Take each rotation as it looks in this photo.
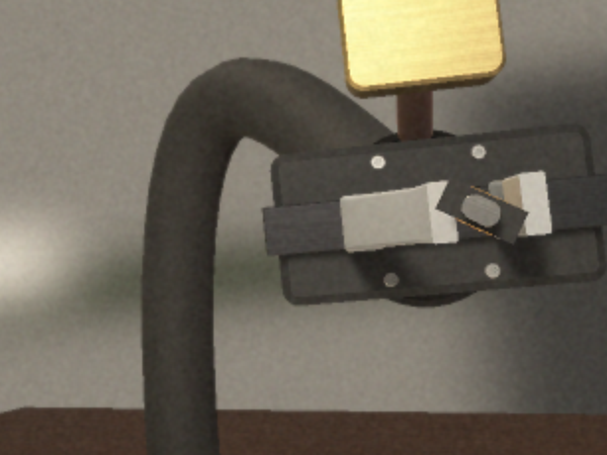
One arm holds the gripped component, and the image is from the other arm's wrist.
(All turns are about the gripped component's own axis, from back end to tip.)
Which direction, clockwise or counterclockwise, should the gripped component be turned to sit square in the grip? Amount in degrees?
31° counterclockwise

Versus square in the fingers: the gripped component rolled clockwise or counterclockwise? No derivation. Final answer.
clockwise
